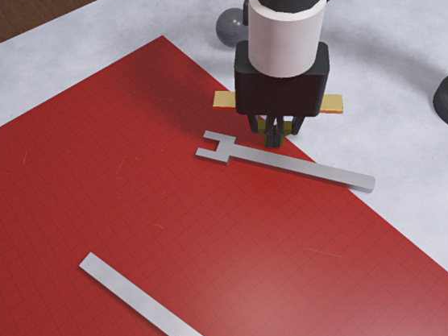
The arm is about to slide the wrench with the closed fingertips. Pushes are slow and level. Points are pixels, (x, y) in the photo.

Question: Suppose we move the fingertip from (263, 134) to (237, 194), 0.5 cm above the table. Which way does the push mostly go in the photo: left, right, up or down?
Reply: down

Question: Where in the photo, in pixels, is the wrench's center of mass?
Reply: (274, 162)

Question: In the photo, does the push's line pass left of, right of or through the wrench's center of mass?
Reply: Left of it

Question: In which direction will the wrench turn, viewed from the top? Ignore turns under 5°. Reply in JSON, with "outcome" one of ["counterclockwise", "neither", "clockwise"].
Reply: {"outcome": "counterclockwise"}
